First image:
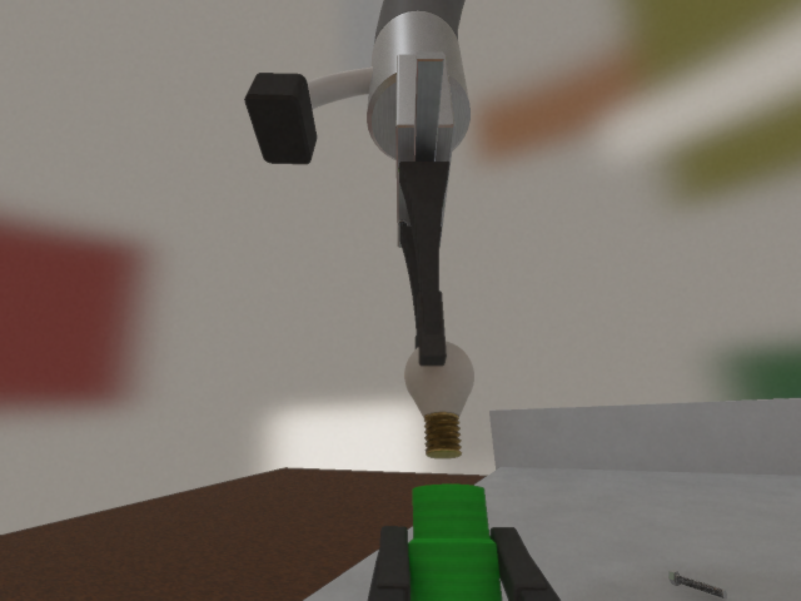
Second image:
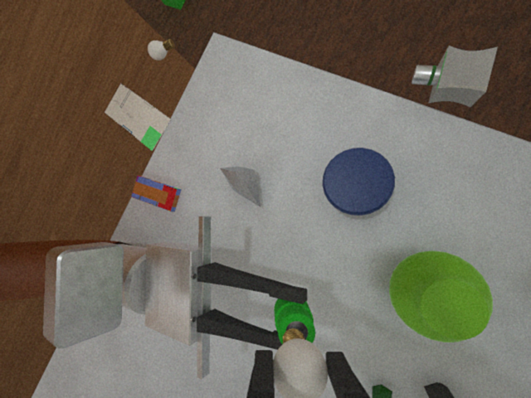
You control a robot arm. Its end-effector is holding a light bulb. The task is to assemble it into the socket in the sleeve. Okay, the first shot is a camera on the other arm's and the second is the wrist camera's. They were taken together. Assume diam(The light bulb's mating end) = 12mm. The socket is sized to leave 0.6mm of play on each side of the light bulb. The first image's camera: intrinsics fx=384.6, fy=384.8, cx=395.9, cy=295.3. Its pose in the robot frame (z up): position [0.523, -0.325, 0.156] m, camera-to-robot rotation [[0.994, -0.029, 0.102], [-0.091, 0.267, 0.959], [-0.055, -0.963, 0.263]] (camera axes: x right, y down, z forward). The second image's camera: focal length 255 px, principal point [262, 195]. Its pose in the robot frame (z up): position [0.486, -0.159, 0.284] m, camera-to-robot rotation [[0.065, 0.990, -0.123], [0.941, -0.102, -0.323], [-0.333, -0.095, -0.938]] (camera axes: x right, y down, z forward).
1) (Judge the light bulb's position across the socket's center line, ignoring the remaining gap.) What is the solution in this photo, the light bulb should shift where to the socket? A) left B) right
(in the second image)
B
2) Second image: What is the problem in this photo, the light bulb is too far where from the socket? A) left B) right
A
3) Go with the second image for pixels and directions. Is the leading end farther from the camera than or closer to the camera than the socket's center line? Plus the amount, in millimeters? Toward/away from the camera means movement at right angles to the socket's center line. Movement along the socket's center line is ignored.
closer, 2 mm
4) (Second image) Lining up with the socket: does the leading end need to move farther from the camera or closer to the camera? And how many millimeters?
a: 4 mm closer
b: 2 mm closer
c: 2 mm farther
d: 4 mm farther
c
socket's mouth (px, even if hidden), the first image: [448, 489]
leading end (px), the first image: [443, 455]
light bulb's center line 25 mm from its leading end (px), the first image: [439, 379]
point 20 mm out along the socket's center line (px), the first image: [444, 423]
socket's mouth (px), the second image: [296, 332]
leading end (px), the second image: [293, 338]
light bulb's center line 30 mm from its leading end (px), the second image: [300, 375]
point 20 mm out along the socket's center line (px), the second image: [301, 352]
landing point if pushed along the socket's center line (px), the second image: [291, 330]
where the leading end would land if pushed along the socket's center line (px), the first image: [445, 488]
